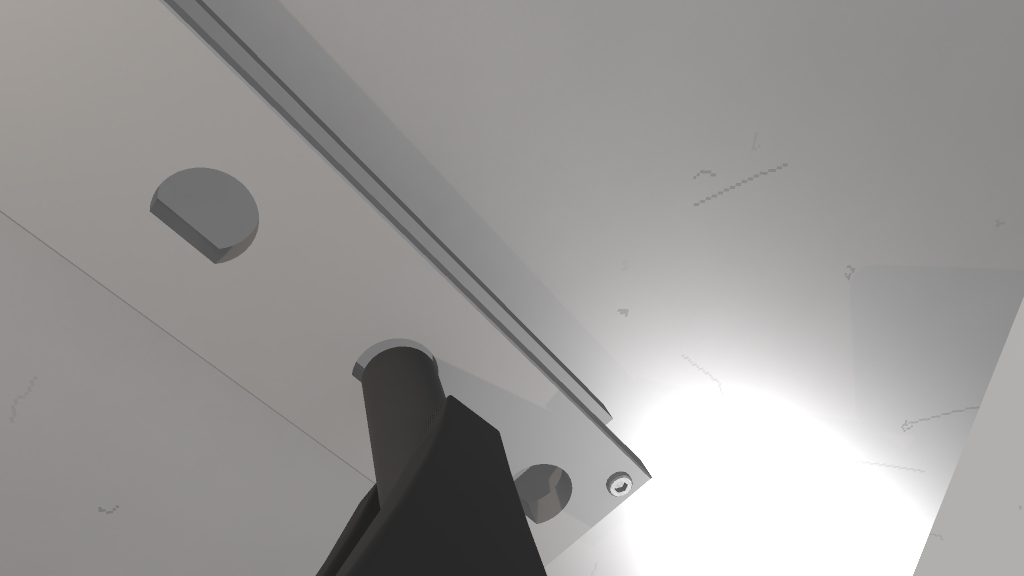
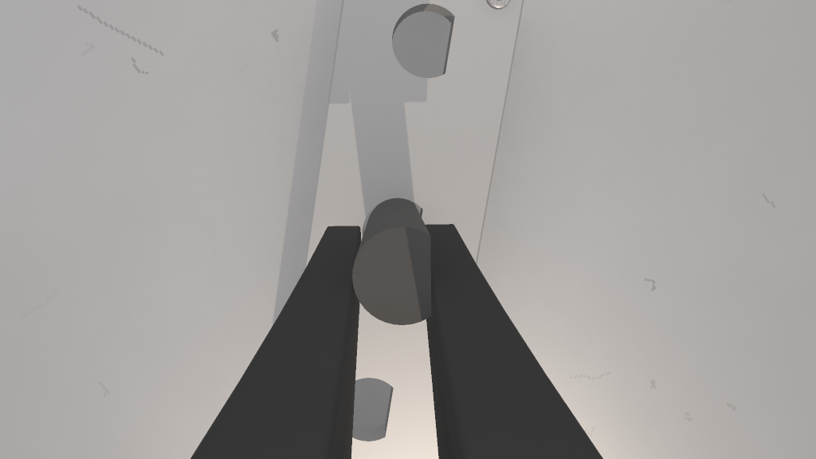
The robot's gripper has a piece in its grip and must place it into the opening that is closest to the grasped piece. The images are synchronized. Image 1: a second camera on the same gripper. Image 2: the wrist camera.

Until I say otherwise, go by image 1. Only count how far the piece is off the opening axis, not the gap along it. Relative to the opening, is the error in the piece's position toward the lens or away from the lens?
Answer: Away from the lens
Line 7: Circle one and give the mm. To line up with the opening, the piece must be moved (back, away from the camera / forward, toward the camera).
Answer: Forward, toward the camera, 1 mm
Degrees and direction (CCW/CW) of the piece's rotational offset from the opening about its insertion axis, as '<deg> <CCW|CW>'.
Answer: 10 CCW
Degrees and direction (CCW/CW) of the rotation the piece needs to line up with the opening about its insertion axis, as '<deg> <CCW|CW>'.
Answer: 10 CW
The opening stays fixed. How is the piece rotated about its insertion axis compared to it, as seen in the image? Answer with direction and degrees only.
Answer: counterclockwise 10 degrees
